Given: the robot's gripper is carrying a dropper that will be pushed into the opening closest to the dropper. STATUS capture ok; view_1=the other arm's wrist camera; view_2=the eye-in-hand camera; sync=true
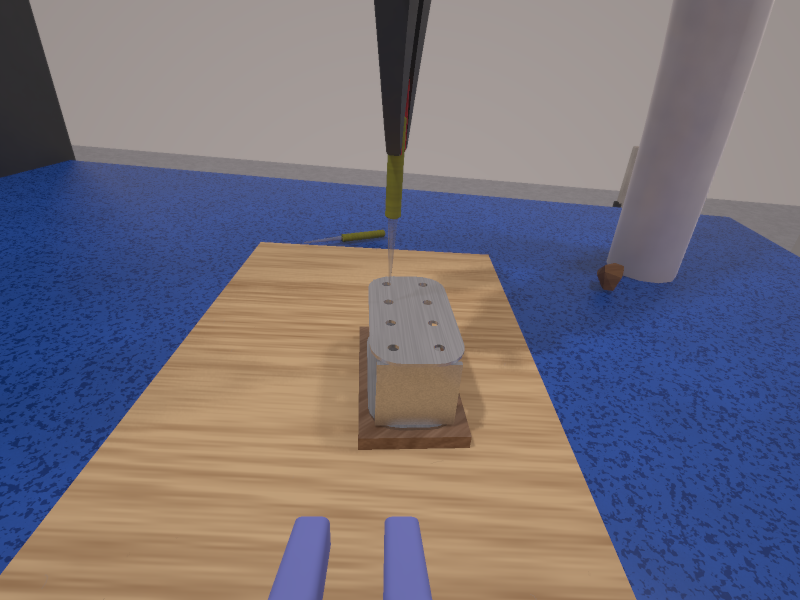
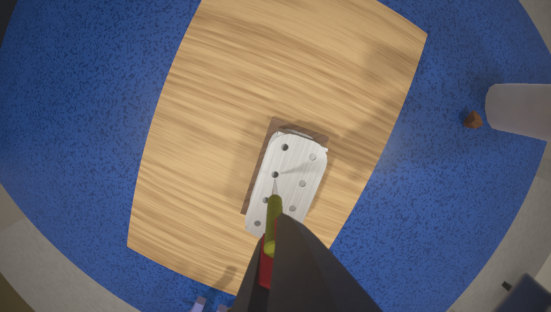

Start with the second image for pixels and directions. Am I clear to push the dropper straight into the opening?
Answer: Yes. It's lined up and straight, so push it straight in.
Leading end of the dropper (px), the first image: (389, 285)
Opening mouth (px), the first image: (388, 302)
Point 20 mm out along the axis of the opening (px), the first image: (390, 273)
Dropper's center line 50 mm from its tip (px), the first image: (393, 206)
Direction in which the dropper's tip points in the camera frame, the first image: [-0.06, 0.87, 0.48]
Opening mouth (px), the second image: (275, 174)
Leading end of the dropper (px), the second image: (275, 178)
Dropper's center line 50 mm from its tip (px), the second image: (274, 204)
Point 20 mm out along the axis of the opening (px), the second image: (274, 182)
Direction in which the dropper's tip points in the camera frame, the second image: [0.00, -0.21, 0.98]
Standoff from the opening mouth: 11.5 mm
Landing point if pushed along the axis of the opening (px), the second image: (275, 174)
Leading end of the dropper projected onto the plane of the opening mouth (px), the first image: (388, 302)
